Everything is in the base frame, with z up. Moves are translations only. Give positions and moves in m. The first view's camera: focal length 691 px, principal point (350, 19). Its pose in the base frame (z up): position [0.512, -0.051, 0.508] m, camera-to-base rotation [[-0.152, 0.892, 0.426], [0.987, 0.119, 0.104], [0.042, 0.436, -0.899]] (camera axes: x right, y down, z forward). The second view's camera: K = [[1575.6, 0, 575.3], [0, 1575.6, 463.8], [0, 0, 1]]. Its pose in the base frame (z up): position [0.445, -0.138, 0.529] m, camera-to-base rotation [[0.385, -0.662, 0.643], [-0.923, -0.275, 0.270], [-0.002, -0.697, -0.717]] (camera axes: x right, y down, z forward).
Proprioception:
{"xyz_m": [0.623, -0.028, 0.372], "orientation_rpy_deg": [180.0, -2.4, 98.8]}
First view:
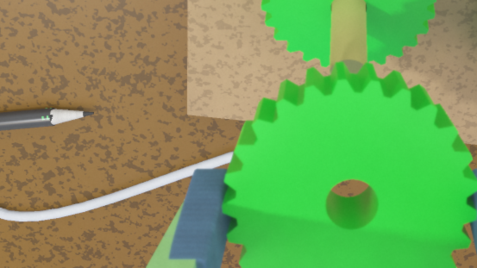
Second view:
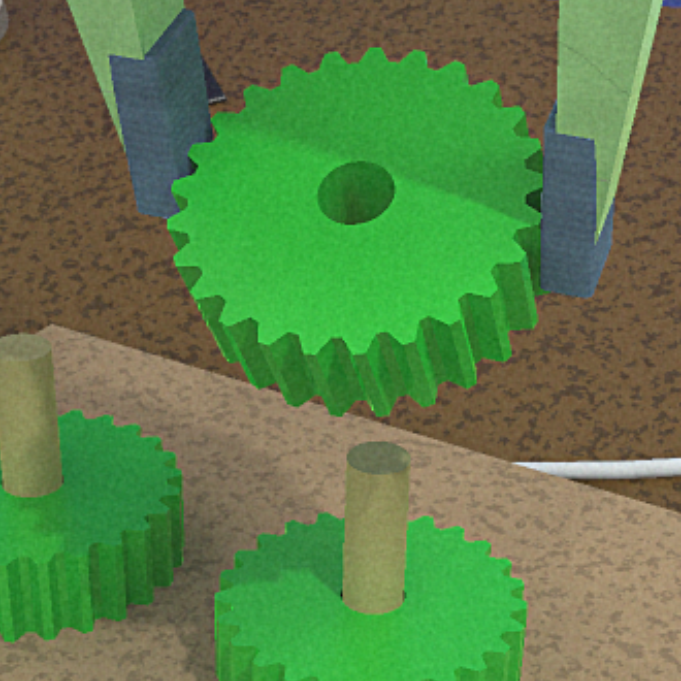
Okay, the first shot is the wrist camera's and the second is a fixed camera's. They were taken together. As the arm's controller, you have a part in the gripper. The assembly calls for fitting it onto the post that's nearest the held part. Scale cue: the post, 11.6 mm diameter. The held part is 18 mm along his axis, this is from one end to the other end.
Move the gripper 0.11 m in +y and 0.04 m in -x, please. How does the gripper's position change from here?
[-0.040, 0.110, 0.000]
